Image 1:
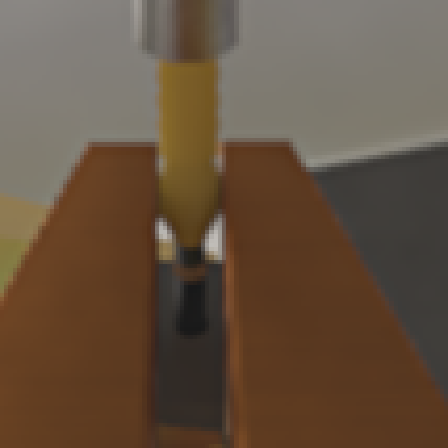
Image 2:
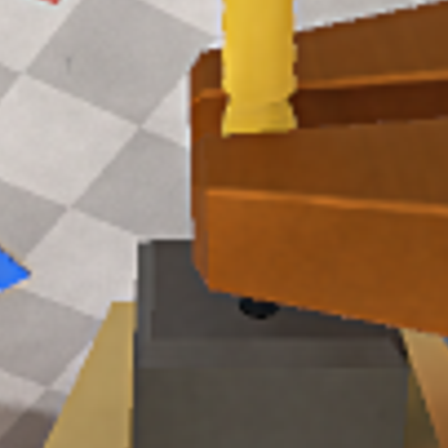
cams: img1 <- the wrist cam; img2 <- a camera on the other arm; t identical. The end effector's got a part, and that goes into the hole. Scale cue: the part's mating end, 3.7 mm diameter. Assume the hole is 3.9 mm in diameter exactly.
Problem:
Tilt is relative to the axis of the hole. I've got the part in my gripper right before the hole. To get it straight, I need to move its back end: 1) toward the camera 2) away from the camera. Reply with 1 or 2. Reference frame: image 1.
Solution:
1

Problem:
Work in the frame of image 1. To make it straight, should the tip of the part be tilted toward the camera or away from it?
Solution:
The tip should be tilted 2° away from the camera.

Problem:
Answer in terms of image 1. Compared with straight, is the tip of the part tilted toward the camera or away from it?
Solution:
The tip is tilted 2° toward the camera.
